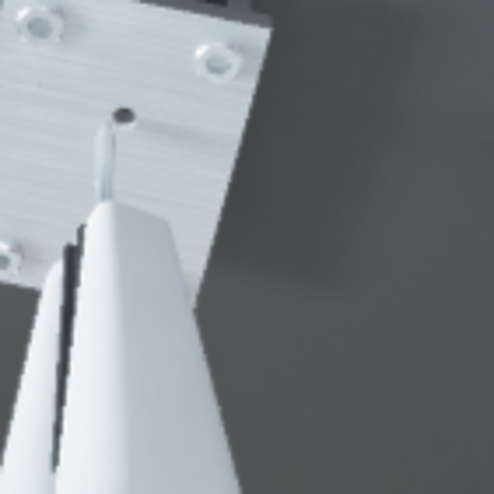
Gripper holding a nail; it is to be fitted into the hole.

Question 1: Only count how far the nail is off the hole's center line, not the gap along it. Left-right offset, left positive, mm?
2.3 mm
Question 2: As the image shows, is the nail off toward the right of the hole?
No
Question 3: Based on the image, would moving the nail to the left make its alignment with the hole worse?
Yes
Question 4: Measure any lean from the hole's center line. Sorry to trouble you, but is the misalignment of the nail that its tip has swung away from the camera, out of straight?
No
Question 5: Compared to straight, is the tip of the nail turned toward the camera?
Yes
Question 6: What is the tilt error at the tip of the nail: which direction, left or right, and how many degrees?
Left, 6°
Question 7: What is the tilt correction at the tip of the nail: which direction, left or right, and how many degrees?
Right, 6°
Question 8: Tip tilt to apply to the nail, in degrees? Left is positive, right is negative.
-6°
